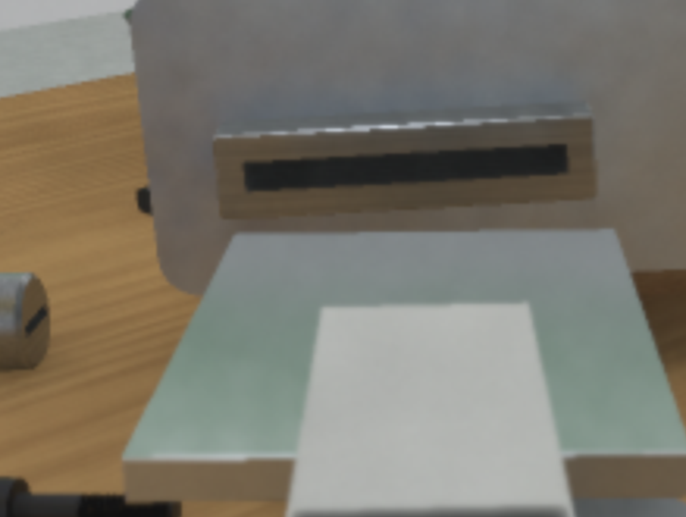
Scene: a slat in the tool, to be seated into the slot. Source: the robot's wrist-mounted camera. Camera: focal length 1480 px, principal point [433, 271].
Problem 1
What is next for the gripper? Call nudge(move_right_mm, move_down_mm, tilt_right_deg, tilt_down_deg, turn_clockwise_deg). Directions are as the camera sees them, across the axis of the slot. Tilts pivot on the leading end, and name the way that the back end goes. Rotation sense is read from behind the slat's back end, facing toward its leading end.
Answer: nudge(-3.3, -1.4, 2, 1, -2)
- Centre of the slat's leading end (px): [424, 247]
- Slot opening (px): [405, 168]
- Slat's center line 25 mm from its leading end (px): [420, 297]
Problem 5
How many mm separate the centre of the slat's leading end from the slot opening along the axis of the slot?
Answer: Can't tell exactly when looking along the axis: probably 24 to 53 mm. A look from the side would settle it.
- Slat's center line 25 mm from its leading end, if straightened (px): [425, 299]
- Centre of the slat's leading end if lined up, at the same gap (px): [404, 239]
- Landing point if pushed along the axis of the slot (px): [422, 175]
